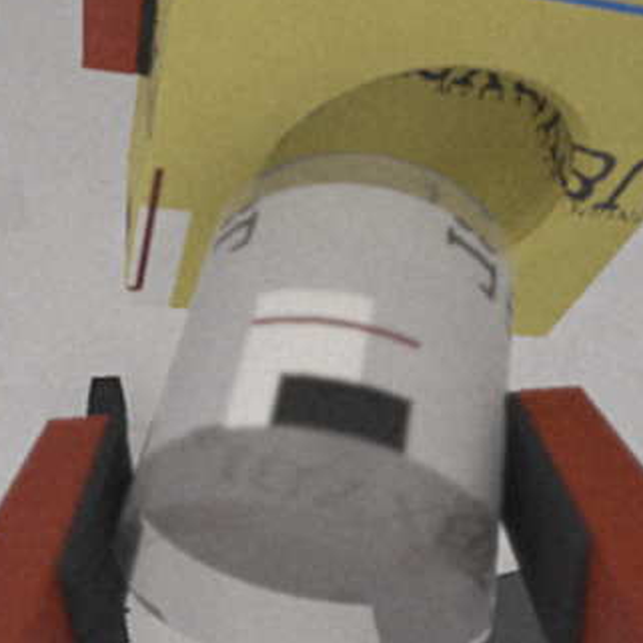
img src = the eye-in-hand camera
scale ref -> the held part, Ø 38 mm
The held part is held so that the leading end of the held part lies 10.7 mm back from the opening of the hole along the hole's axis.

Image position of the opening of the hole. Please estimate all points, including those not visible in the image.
[418, 204]
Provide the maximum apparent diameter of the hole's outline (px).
320
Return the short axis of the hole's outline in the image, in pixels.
208
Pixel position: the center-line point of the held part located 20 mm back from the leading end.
[338, 385]
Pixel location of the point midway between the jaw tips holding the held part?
[314, 462]
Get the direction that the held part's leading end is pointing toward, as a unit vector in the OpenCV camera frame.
[0.20, -0.81, 0.56]
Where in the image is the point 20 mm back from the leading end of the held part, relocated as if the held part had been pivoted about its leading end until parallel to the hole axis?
[382, 394]
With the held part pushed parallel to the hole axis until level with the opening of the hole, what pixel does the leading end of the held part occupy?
[352, 197]
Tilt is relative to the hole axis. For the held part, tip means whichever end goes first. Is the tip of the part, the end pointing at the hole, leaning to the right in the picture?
Yes
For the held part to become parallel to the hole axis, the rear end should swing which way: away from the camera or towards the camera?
away
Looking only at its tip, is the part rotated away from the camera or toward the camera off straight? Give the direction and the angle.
Away from the camera, 8°
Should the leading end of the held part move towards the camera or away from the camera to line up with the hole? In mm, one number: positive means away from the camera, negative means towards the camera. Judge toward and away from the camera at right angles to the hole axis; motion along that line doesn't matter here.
4.1
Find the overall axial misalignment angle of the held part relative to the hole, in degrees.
16
